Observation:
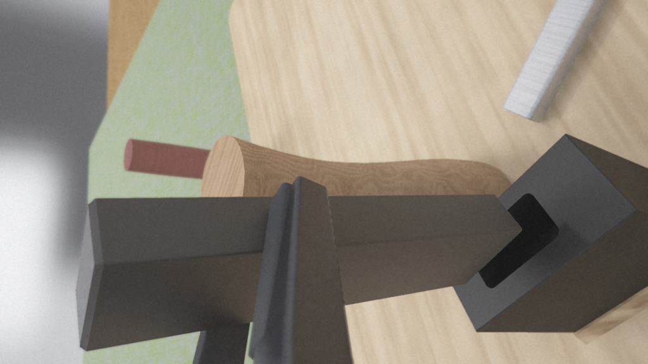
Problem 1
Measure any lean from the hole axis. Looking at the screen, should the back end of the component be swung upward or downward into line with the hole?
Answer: upward
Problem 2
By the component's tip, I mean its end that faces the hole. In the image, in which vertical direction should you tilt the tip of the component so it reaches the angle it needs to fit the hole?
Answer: Down
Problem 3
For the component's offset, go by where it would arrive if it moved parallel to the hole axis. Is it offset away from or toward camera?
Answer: Toward
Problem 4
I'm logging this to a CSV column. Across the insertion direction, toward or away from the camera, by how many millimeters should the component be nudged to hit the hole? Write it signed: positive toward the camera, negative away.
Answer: -1.7
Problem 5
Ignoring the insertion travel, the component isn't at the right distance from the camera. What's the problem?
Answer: It's too close to the camera.
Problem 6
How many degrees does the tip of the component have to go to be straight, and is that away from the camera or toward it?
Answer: 2°, toward the camera
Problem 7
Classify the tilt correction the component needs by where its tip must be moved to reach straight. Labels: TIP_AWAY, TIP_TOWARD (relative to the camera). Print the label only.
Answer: TIP_TOWARD
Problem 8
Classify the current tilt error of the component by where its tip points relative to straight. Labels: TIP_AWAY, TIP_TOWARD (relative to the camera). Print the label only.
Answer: TIP_AWAY
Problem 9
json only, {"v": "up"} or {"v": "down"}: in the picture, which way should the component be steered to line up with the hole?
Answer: {"v": "up"}
